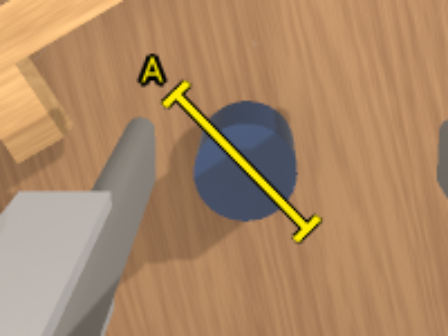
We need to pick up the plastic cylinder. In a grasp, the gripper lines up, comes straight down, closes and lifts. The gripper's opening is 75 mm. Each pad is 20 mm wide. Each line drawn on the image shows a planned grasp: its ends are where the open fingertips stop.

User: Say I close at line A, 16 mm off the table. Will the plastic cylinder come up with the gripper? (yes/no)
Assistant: yes
